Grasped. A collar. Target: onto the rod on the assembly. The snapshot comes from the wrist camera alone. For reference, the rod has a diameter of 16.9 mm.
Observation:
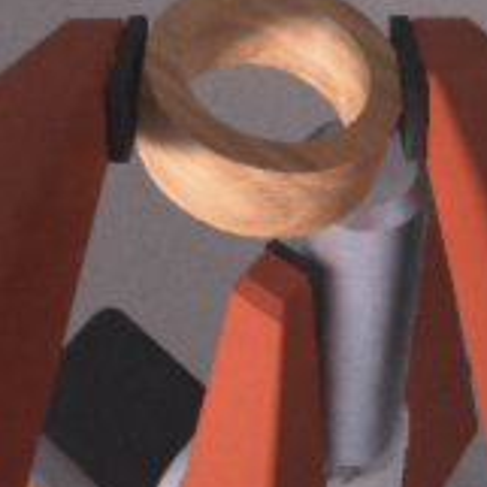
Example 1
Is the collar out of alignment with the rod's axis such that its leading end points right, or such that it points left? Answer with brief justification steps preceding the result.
Leading end at (259, 131)
10 mm back along its center line: (277, 62)
If it were straight, that would be at (257, 62)
The difference has a component of 19.6 px right
At about 10.7 px/mm, that's 19.6 / 10.7 = 1.8 mm
Its back end leans asin(1.8 / 10) = 10° that way, so its leading end points left
So: left

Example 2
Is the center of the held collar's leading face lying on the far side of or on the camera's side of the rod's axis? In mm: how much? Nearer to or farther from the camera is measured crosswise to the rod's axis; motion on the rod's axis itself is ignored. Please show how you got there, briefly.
Leading end at (259, 131), rod at (363, 161)
Gap along the axis ≈ 21.6 mm
Pushed straight on, it lands at (261, 257)
Its miss has a component of 100.4 px towards the camera
Scale that way ≈ 7.37 px/mm
Offset = 100.4 / 7.37 = 13.6 mm
So: 13.6 mm to the camera's side

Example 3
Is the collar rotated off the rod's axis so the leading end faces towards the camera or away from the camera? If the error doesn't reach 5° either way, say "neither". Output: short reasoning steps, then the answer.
If it were straight, the collar would be seen about 39° from end-on
It's seen about 41° from end-on
Its back end leans 41 - 39 = 2° away from the camera, so its leading end points towards the camera
So: neither

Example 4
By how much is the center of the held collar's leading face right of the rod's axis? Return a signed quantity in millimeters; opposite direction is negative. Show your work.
Leading end at (259, 131), rod at (363, 161)
Gap along the axis ≈ 21.6 mm
Pushed straight on, it lands at (261, 257)
Its miss has a component of 98.8 px left
Scale that way ≈ 8.68 px/mm
Offset = 98.8 / 8.68 = 11.4 mm
So: -11.4

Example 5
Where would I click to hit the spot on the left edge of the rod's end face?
(309, 159)

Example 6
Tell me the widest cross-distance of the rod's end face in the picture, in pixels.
108

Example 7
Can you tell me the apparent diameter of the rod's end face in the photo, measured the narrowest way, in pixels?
87

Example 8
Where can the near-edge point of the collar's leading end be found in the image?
(251, 238)

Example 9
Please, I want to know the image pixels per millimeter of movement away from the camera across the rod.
6.8

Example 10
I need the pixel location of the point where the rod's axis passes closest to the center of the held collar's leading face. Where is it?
(372, 34)
